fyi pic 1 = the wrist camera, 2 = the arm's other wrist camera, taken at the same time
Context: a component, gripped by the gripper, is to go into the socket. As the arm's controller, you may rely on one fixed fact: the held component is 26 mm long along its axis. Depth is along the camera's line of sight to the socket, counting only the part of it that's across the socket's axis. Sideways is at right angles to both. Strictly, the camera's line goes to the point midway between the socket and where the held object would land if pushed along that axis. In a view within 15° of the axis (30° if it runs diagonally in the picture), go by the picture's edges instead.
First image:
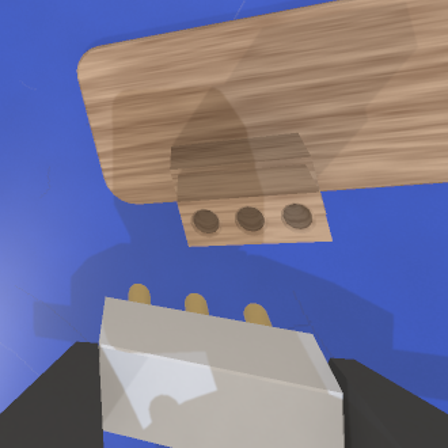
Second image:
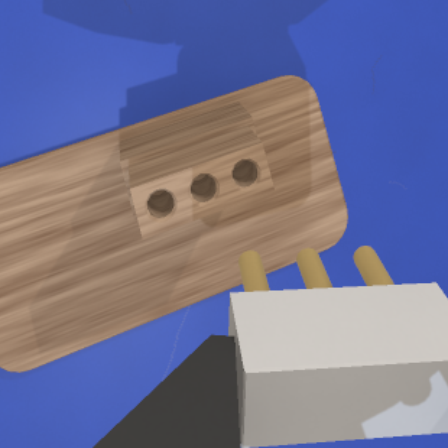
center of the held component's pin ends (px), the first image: [195, 304]
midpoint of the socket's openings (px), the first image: [251, 220]
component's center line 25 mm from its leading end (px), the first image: [213, 410]
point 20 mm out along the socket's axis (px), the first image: [263, 277]
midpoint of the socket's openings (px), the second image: [204, 189]
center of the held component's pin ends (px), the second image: [307, 258]
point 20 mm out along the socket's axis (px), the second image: [221, 233]
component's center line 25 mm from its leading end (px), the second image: [363, 397]
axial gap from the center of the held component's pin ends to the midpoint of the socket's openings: 32 mm
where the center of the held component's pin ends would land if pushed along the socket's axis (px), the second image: [258, 184]
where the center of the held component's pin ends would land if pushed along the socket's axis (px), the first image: [193, 211]
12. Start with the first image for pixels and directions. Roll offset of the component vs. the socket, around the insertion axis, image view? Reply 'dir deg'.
cw 15
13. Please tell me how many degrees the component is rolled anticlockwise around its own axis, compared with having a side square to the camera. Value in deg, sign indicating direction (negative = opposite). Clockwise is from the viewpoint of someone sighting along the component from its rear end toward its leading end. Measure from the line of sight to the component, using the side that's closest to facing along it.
-10
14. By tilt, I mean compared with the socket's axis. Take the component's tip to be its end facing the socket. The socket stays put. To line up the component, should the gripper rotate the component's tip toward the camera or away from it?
Rotate the tip 10° toward the camera.
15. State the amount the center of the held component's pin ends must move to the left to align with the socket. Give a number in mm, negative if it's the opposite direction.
-15
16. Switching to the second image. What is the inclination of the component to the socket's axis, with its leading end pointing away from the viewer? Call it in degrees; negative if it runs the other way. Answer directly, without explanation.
-8
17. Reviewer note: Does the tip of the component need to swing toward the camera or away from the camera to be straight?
The tip needs to swing 8° away from the camera.
